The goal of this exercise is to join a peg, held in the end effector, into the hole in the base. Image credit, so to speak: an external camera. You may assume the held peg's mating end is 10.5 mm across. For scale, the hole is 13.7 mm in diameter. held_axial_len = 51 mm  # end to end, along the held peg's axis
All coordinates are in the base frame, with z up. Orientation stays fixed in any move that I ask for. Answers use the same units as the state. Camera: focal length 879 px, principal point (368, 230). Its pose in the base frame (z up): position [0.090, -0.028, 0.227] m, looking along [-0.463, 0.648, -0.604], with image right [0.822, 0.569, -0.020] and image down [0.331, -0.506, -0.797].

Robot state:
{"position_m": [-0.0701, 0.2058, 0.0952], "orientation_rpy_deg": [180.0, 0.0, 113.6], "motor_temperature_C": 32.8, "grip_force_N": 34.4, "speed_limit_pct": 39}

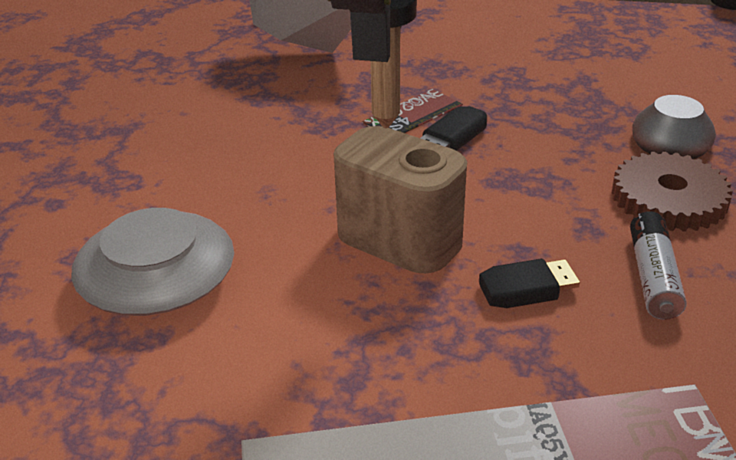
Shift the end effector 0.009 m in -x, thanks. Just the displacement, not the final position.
[-0.0090, 0.0000, 0.0000]
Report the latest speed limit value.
39%
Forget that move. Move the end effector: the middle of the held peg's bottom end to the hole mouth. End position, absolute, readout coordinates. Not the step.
[-0.0620, 0.2194, 0.0769]
